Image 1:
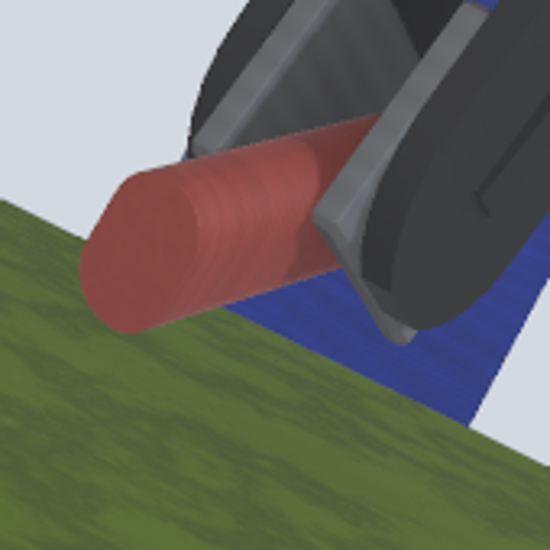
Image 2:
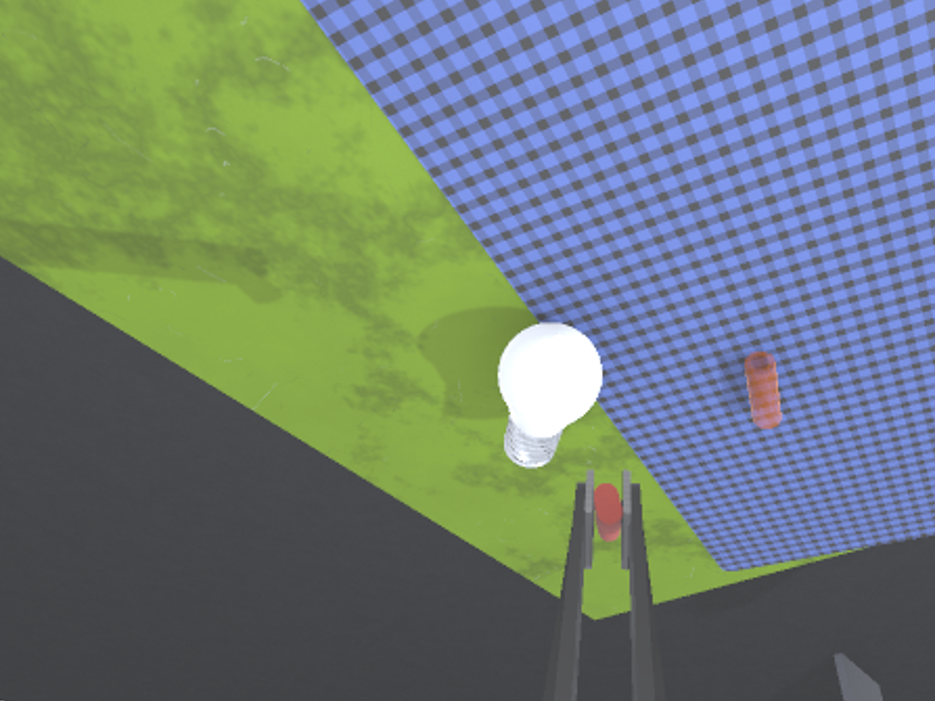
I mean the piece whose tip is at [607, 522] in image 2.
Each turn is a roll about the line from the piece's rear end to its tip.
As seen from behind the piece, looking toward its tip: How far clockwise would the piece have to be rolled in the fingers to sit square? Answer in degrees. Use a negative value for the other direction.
+15
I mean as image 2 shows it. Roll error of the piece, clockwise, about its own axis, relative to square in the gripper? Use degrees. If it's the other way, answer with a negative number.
-15
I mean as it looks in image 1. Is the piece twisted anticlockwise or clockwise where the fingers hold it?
Clockwise
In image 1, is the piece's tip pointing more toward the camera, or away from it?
Toward
